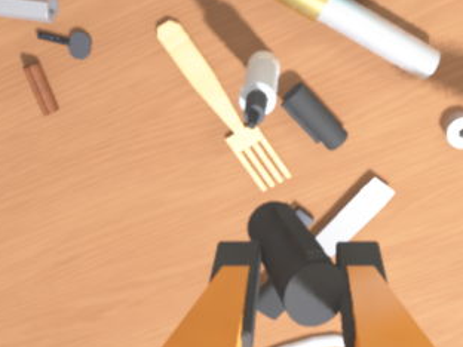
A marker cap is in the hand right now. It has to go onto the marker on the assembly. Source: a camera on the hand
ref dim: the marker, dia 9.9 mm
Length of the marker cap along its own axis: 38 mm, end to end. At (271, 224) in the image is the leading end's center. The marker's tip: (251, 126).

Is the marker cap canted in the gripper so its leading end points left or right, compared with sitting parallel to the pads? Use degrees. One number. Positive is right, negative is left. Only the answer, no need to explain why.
-17

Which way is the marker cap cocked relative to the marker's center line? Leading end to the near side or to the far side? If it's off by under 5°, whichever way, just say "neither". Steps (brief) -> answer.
Leading end at (271, 224)
30 mm back along its center line: (304, 277)
If it were straight, that would be at (265, 306)
The difference has a component of 26.7 px to the near side
At about 3.64 px/mm, that's 26.7 / 3.64 = 7.3 mm
Its back end leans asin(7.3 / 30) = 14° that way, so its leading end points to the far side
So: far side

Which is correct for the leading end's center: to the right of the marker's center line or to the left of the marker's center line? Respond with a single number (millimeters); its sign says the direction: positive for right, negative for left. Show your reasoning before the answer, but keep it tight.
Leading end at (271, 224), marker at (251, 126)
Gap along the axis ≈ 63.0 mm
Pushed straight on, it lands at (279, 127)
Its miss has a component of 27.2 px right
Scale that way ≈ 2.56 px/mm
Offset = 27.2 / 2.56 = 10.6 mm
So: 10.6

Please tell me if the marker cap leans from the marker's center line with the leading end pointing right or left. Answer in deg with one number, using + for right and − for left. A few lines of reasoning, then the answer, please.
Leading end at (271, 224)
30 mm back along its center line: (304, 277)
If it were straight, that would be at (265, 306)
The difference has a component of 35.5 px right
At about 4.45 px/mm, that's 35.5 / 4.45 = 8.0 mm
Its back end leans asin(8.0 / 30) = 15° that way, so its leading end points left
So: -15
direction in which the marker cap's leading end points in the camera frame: [-0.30, -0.10, 0.95]
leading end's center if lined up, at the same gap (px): (232, 223)
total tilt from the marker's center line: 21°
